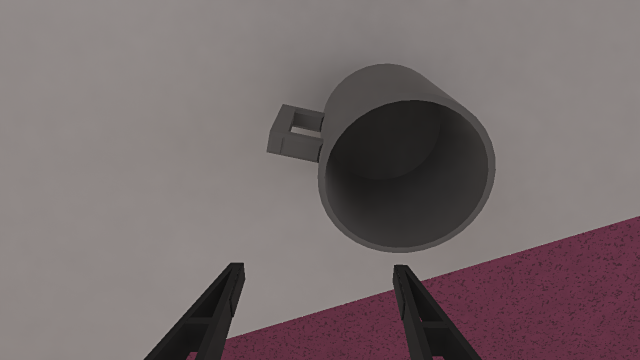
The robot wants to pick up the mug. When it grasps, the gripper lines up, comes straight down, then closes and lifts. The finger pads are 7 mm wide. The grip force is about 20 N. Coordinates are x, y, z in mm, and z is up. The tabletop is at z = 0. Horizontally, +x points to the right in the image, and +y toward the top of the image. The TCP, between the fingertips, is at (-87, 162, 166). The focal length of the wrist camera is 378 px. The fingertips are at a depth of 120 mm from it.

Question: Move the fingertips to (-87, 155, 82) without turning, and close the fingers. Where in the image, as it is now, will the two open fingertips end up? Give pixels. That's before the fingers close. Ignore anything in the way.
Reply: (278, 178) and (367, 179)

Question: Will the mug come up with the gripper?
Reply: Yes

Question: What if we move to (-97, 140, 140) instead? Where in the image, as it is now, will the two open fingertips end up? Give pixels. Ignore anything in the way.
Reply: (236, 271) and (352, 273)

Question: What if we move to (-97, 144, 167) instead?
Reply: (218, 312) and (358, 315)

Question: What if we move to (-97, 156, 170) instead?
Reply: (211, 292) and (361, 295)

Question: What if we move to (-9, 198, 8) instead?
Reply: (407, 73) and (480, 73)

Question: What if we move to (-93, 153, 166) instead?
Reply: (228, 291) and (372, 293)

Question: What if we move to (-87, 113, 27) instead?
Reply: (290, 200) and (357, 201)
